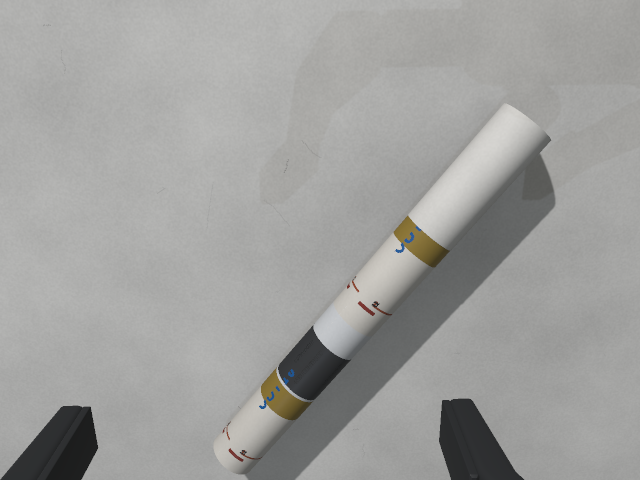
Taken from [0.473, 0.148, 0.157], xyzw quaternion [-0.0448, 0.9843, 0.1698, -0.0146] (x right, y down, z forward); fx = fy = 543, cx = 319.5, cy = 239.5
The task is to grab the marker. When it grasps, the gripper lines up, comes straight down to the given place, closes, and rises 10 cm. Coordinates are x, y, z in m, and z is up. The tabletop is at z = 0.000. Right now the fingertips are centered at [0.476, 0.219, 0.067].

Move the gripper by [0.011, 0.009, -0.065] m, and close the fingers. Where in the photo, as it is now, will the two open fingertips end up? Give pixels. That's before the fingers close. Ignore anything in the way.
[137, 313] and [355, 309]

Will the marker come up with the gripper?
No
